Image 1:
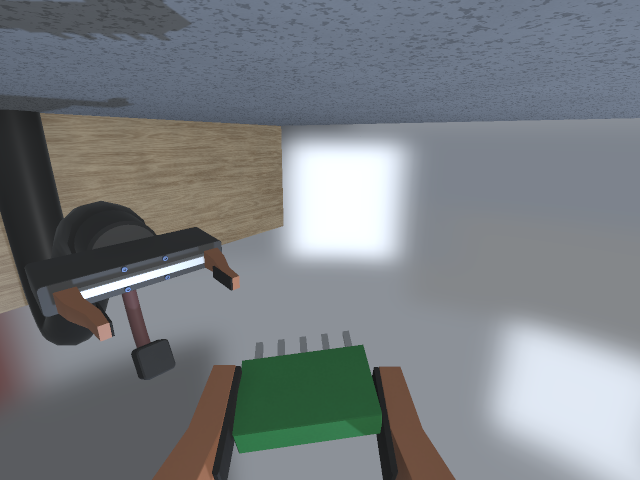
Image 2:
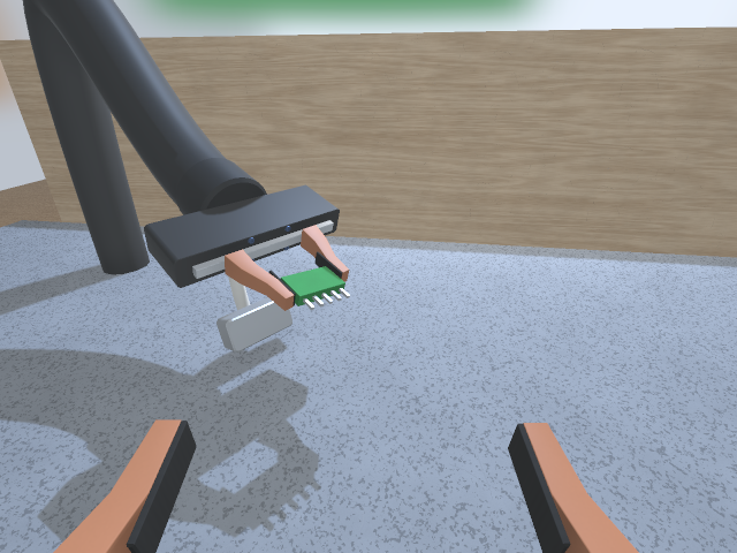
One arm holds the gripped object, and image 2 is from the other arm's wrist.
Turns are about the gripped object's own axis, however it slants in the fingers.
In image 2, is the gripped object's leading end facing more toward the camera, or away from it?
toward

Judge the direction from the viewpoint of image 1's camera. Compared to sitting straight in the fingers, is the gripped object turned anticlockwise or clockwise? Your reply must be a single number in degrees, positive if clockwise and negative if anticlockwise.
-7
